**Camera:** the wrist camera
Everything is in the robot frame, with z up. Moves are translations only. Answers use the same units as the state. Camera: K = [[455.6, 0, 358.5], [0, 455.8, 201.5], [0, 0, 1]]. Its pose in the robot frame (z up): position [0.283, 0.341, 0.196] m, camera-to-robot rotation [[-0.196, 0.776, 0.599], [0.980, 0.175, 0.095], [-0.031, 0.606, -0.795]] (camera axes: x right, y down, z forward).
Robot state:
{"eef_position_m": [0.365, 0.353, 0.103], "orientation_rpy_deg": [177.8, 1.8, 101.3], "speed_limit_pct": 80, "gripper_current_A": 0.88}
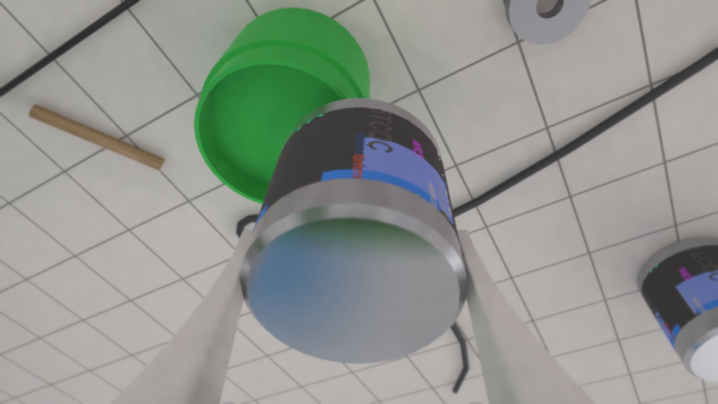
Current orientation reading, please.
[177.8, 1.8, 101.3]
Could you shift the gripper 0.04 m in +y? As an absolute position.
[0.365, 0.393, 0.103]
